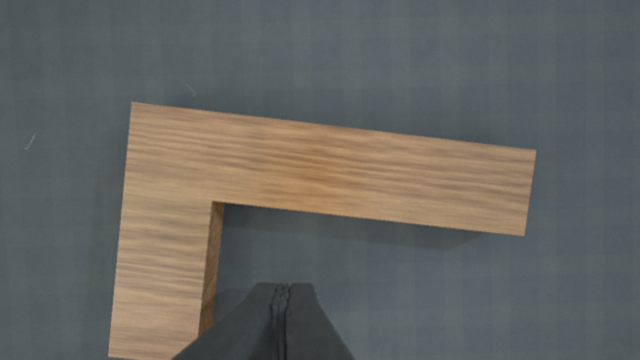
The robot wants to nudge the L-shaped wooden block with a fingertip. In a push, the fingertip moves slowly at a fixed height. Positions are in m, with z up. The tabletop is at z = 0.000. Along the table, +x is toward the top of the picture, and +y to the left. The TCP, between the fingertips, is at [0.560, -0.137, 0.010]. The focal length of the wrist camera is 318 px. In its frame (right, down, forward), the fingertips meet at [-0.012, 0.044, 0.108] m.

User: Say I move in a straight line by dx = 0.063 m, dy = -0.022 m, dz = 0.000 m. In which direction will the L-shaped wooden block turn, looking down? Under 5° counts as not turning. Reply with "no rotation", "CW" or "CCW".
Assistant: CCW

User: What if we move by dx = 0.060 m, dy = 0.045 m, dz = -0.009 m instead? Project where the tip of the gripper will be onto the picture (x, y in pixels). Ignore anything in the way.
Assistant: [161, 134]

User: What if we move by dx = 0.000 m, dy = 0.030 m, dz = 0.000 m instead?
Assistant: [195, 310]
